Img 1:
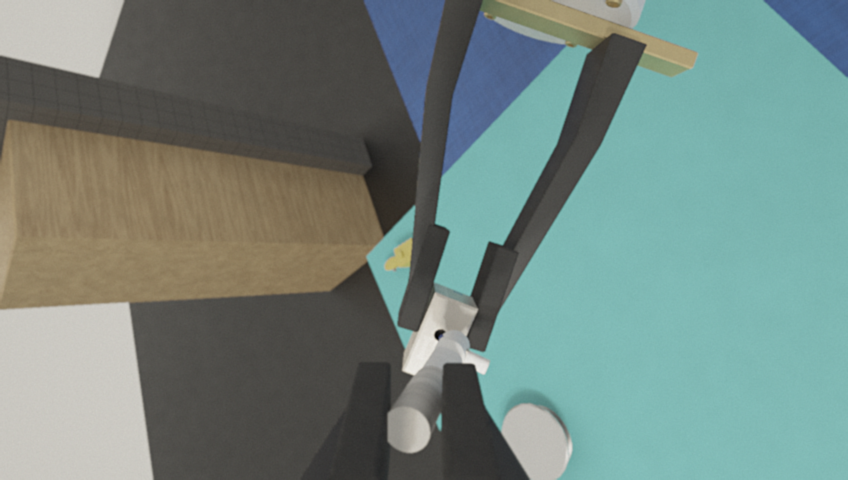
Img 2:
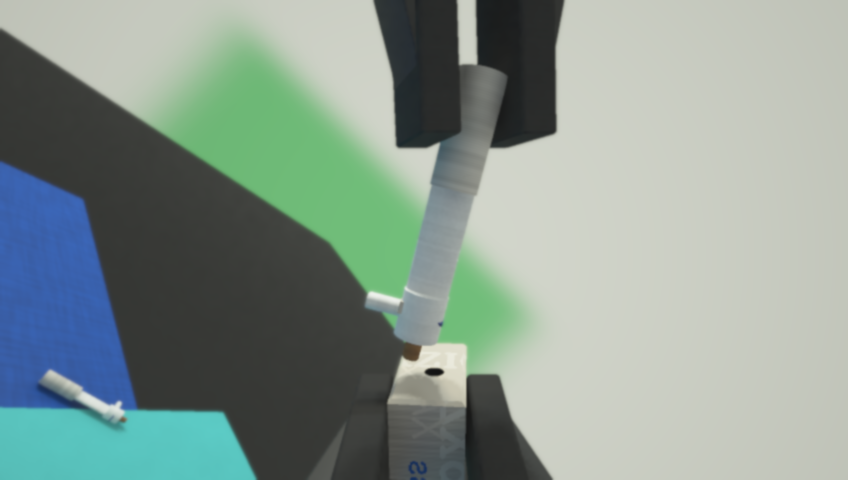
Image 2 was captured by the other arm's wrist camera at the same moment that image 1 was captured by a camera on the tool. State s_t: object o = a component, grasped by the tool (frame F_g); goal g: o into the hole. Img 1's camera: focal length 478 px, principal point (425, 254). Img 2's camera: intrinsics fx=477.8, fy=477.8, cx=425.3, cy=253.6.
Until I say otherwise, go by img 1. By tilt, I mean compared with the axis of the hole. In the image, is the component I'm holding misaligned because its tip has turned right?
Yes
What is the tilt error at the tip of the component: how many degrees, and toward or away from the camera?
3.7° away from the camera
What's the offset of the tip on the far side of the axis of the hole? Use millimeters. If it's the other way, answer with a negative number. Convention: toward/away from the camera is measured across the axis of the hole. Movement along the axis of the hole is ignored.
+1.5
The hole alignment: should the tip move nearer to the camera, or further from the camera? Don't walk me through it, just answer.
Nearer
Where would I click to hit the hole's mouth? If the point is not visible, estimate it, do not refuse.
(440, 335)
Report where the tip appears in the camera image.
(457, 339)
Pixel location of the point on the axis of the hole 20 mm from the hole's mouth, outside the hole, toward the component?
(443, 355)
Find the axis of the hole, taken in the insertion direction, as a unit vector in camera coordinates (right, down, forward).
[-0.01, -0.15, 0.99]
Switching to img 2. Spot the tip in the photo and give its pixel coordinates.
(410, 358)
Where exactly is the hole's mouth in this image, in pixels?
(434, 371)
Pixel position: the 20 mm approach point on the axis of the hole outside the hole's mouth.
(434, 288)
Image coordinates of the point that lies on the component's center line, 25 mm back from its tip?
(437, 252)
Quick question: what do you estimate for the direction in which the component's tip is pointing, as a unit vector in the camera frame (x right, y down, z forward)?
[-0.24, 0.96, 0.15]
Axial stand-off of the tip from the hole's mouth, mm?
4.0 mm
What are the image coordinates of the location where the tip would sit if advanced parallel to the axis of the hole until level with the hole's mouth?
(410, 374)
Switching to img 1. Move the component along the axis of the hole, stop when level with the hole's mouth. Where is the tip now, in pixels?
(456, 336)
